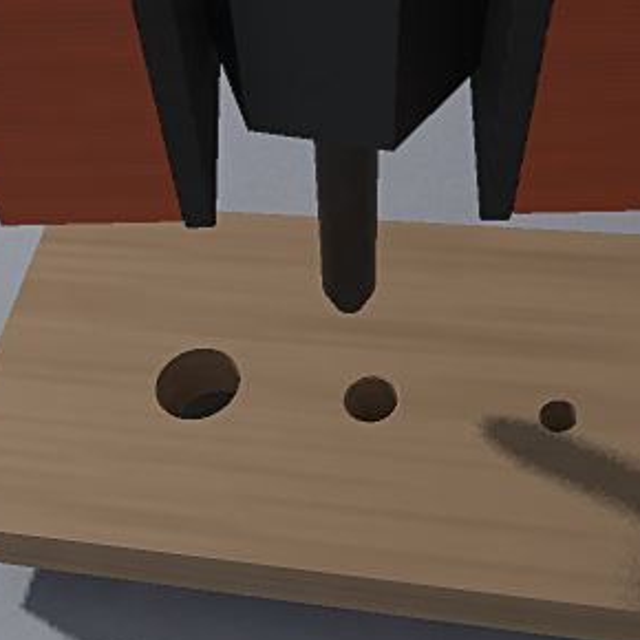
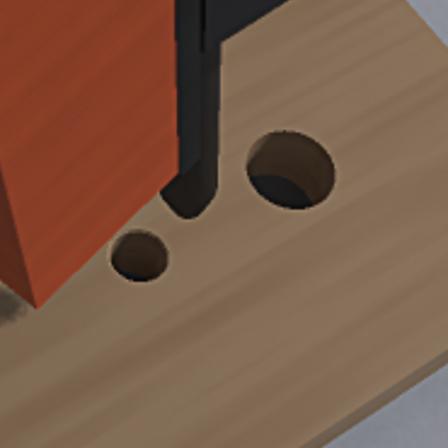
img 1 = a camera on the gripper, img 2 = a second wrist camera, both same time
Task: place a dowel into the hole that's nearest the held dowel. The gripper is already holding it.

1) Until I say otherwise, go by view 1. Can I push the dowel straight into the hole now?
No. Tilt the dowel's upper end 6° left and 9° away from the camera, pivoting on its tip. Move the dowel 2.7 mm towards the camera. Then slide it straight in.
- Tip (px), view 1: (349, 300)
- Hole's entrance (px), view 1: (371, 399)
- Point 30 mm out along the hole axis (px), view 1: (318, 152)
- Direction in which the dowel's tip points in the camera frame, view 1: [0.02, 0.36, 0.93]
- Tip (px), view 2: (188, 204)
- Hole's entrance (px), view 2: (138, 255)
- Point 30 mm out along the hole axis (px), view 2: (204, 21)
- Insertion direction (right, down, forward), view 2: [-0.16, 0.36, 0.92]
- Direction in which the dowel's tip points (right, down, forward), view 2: [0.02, 0.36, 0.93]
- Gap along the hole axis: 10.8 mm
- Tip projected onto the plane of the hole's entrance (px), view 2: (165, 272)
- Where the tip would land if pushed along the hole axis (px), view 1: (365, 375)

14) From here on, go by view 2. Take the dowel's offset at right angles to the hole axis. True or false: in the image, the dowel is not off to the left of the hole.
True

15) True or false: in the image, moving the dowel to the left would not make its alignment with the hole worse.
True
